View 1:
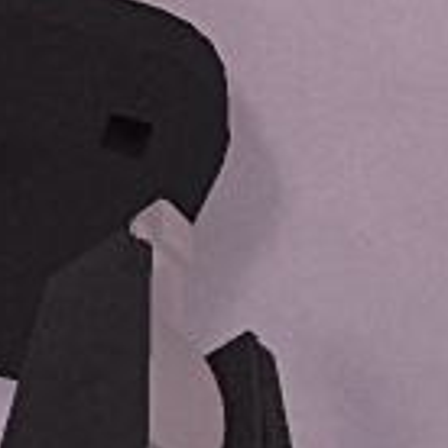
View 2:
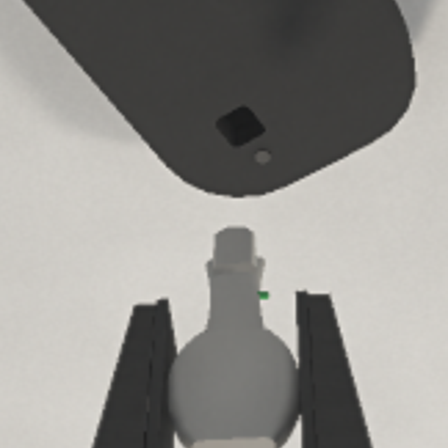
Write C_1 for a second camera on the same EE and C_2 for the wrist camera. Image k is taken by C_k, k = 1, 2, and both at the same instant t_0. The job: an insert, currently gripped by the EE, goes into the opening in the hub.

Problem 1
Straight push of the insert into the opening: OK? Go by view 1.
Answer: Not yet. Roll the insert 28.8 degrees counterclockwise, as seen from its tail end. Move the insert 4.0 mm left and 2.7 mm to the far side. Then push it straight in.
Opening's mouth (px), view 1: [126, 136]
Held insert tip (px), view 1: [161, 212]
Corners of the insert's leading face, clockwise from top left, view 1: [141, 211], [162, 197], [181, 214], [160, 228]
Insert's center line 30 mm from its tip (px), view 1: [158, 428]
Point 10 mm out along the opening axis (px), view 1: [123, 191]
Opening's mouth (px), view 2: [240, 126]
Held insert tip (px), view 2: [235, 236]
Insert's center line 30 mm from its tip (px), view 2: [234, 418]
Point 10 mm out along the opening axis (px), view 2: [239, 171]
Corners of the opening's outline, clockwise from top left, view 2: [211, 122], [246, 103], [268, 131], [234, 149]
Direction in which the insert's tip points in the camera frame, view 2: [-0.03, -0.70, 0.72]
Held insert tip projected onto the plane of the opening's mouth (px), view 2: [237, 156]
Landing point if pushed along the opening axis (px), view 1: [162, 117]
